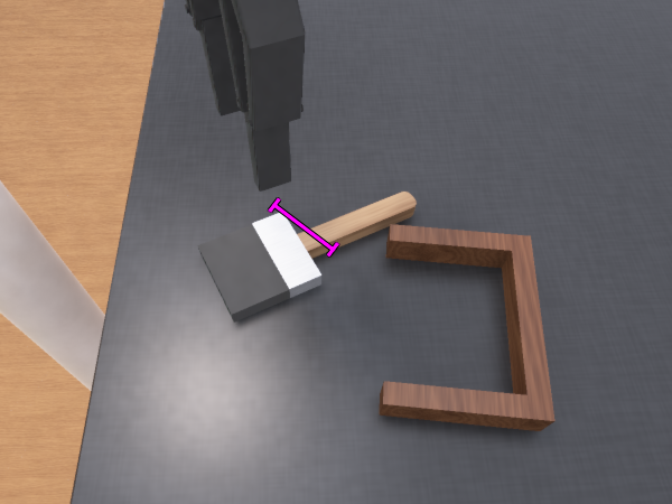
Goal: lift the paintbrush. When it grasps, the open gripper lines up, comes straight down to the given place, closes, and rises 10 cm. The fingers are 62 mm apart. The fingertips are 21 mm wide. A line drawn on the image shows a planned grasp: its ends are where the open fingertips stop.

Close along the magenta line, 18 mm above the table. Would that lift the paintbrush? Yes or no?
No
